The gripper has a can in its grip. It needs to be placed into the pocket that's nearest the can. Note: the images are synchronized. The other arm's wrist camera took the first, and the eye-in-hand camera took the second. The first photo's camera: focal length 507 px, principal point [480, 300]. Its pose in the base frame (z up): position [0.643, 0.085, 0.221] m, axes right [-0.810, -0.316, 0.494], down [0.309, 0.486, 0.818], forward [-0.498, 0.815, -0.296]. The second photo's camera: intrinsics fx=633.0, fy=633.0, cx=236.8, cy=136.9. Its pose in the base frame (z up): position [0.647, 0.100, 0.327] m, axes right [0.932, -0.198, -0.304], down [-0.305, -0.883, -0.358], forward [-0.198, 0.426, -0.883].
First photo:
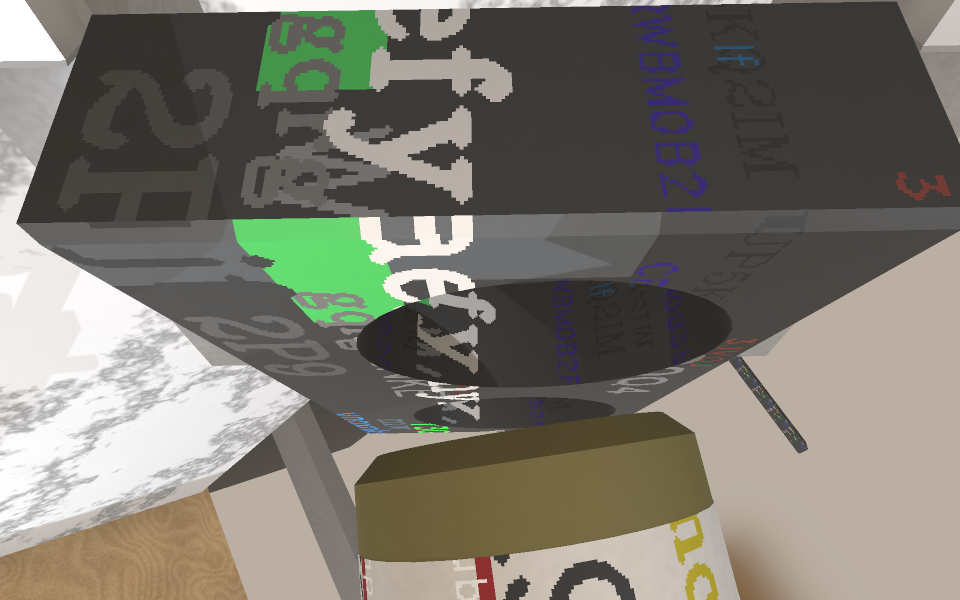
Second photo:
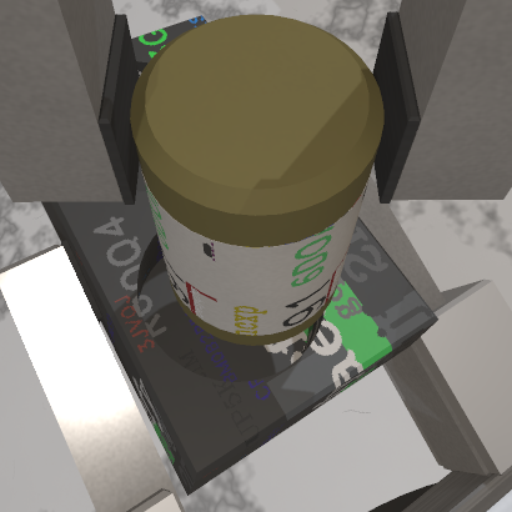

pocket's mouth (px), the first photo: [538, 351]
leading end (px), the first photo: [519, 436]
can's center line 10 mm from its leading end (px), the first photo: [538, 555]
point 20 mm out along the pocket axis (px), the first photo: [551, 576]
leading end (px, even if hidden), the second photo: [253, 264]
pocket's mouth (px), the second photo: [233, 283]
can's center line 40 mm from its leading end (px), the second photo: [256, 133]
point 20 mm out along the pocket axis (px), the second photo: [248, 234]
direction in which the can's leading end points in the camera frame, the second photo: [0.01, 0.58, 0.82]
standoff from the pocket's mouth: 8.4 mm
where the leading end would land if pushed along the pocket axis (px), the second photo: [247, 283]
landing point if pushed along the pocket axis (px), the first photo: [515, 348]
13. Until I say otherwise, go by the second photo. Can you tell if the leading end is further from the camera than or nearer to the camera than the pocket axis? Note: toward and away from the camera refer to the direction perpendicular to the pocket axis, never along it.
further
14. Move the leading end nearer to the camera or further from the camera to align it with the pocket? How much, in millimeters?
nearer, 1.0 mm
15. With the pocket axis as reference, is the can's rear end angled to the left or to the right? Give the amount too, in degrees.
left, 7.5°
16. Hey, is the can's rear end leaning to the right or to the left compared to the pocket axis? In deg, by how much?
left, 7.5°
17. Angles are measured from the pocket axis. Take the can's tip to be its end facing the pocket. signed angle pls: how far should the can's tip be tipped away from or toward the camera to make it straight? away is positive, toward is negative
-3.2°
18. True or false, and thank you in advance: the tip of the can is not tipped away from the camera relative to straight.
False
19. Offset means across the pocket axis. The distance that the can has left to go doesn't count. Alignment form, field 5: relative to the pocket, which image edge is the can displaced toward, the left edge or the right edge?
Right edge
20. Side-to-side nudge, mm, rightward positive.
-2.5 mm
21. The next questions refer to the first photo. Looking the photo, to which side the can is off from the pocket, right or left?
Left
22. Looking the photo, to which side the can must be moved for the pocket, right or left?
Right
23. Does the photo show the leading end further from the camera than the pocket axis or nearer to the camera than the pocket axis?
nearer
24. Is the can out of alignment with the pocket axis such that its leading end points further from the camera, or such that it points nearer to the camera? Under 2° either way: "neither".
nearer
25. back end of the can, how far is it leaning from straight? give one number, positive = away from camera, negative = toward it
+4.2°
